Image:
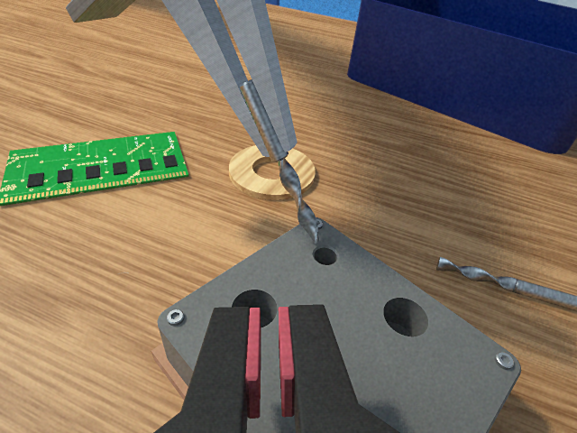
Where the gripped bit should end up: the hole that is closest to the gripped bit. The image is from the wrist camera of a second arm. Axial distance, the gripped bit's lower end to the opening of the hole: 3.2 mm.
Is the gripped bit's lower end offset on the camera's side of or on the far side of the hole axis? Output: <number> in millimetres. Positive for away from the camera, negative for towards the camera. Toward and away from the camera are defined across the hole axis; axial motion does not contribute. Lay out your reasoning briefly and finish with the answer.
Leading end at (315, 239), hole at (325, 255)
Gap along the axis ≈ 3.2 mm
Pushed straight in, it lands at (314, 245)
Its miss has a component of 7.3 px away from the camera
Scale that way ≈ 1.87 px/mm
Offset = 7.3 / 1.87 = 3.9 mm
So: 3.9
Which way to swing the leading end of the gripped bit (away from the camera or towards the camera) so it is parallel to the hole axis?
Away
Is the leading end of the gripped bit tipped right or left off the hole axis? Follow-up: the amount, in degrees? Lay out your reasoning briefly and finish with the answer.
Leading end at (315, 239)
50 mm back along its center line: (262, 117)
If it were straight, that would be at (338, 122)
The difference has a component of 80.3 px left
At about 3.1 px/mm, that's 80.3 / 3.1 = 25.9 mm
Its rear end leans asin(25.9 / 50) = 31° that way, so its leading end points right
So: Right, 31°
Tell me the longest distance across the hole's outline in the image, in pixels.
23 px
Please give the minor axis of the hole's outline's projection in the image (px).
17 px
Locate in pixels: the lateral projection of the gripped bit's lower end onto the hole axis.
(327, 249)
